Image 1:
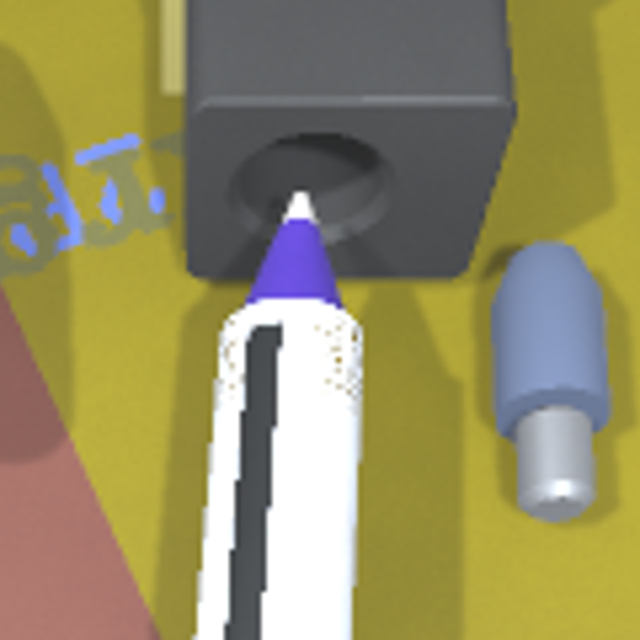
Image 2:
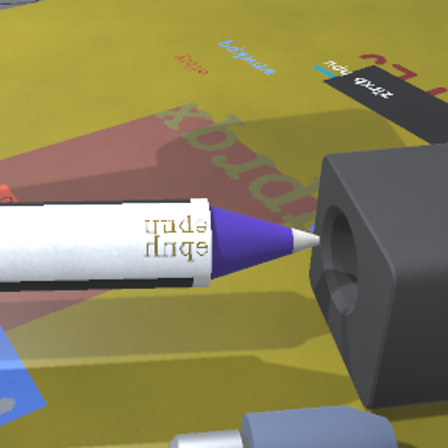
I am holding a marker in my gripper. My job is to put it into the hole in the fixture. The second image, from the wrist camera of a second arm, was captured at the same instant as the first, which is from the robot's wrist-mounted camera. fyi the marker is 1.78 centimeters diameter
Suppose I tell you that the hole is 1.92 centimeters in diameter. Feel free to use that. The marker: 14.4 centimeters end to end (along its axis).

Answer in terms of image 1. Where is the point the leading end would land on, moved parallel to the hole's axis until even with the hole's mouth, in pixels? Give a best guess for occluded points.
(300, 171)
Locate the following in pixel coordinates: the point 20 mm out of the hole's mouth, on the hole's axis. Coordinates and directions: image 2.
(242, 270)
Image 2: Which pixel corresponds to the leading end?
(318, 240)
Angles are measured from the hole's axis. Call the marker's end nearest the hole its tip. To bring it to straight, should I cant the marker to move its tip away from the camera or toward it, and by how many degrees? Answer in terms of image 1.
Tip toward the camera, 2.3°
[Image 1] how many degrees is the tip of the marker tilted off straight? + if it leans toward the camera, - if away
-2.3°
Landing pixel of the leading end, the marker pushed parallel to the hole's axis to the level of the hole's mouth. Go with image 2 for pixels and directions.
(338, 238)
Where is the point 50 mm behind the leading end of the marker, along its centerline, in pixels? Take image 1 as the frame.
(279, 538)
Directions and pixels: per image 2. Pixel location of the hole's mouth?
(338, 260)
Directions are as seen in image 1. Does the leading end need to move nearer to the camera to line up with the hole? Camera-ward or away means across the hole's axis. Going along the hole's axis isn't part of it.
No
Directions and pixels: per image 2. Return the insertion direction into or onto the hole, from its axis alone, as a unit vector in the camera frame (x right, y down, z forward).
[0.99, -0.10, 0.08]
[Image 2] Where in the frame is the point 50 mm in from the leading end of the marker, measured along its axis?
(70, 245)
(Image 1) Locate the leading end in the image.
(301, 197)
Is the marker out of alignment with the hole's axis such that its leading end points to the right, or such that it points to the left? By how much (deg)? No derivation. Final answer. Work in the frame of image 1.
Right, 4.8 degrees
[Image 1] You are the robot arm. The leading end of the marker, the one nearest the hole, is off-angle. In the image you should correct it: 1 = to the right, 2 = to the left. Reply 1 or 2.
2
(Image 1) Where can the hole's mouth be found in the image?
(311, 192)
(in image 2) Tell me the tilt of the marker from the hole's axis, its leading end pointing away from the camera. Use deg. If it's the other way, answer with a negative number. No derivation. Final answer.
-2.8
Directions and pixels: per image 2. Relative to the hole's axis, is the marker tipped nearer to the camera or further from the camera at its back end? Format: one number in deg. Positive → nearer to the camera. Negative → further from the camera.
-2.8
